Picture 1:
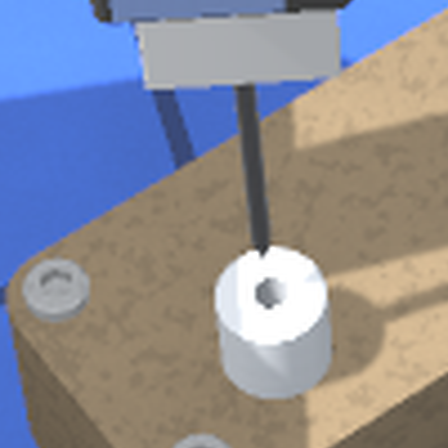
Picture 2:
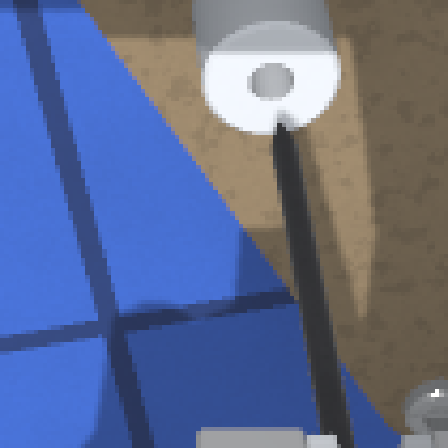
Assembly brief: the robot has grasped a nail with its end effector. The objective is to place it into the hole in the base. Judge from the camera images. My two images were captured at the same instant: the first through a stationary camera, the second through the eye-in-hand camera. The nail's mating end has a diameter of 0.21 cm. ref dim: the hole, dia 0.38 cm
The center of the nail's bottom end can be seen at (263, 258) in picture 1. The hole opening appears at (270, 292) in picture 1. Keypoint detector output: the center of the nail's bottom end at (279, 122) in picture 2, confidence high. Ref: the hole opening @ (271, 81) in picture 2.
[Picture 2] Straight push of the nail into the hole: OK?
Yes. It's lined up and straight, so guide it straight in.
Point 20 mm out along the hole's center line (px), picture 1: (258, 180)
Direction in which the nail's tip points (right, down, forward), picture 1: [-0.02, 0.62, 0.79]
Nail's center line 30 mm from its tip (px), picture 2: (326, 375)
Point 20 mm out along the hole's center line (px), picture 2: (299, 231)
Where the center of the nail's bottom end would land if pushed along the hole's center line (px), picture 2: (271, 78)
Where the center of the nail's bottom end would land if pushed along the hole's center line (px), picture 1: (267, 293)
